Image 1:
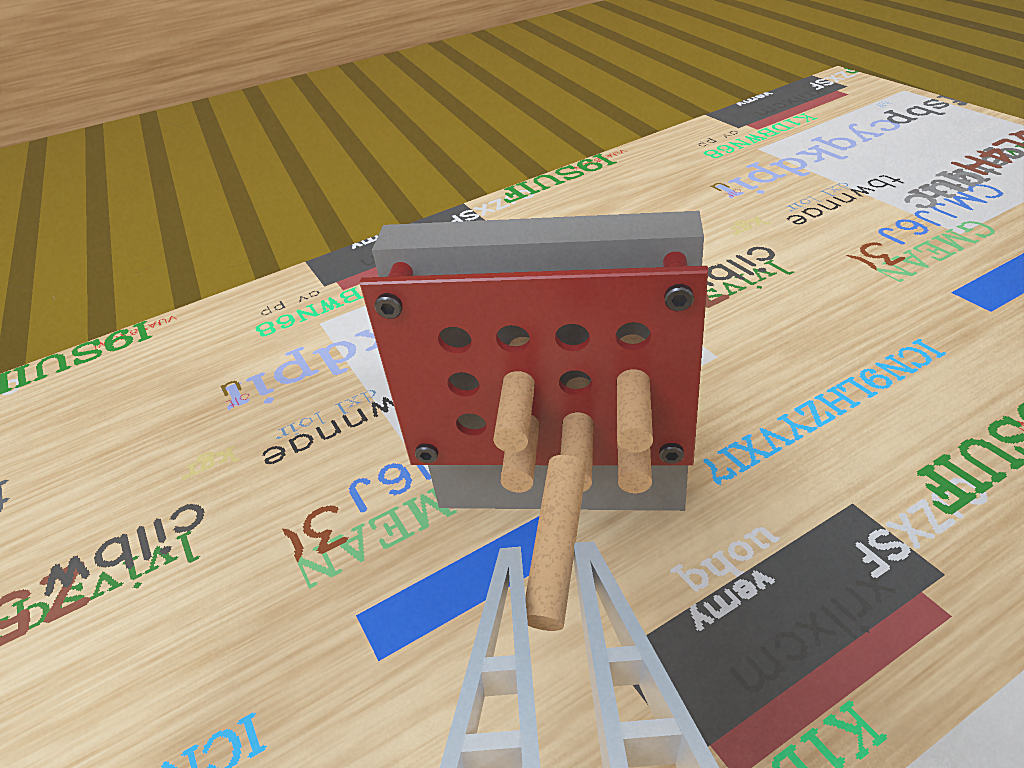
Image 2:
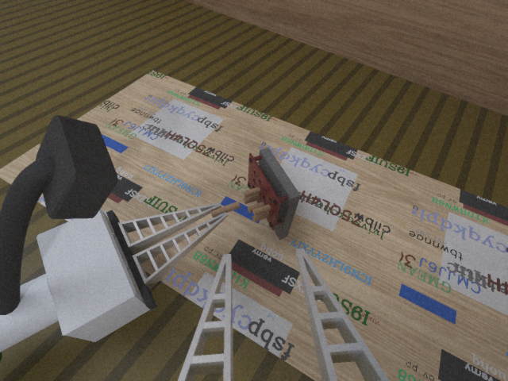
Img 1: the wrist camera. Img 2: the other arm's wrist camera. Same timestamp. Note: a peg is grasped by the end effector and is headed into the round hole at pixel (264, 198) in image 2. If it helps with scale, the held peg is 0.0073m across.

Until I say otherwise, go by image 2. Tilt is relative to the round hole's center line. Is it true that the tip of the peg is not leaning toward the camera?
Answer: No

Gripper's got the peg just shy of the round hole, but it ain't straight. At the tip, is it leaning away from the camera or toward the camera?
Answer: Toward

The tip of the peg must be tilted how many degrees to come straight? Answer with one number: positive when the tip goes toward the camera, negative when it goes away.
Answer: -14°

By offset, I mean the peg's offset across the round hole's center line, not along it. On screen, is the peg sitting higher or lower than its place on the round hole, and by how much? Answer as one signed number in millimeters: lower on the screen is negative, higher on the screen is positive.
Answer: +2.7 mm

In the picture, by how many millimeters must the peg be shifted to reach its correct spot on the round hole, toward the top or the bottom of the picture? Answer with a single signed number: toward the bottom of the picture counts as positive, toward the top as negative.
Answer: +2.7 mm

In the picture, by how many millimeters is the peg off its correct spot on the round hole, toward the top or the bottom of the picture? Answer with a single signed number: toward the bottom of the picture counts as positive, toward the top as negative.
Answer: -2.7 mm

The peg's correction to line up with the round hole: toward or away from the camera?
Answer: Away

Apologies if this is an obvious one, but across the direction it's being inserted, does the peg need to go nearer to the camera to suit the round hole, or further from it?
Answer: further

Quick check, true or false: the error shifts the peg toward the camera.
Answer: True
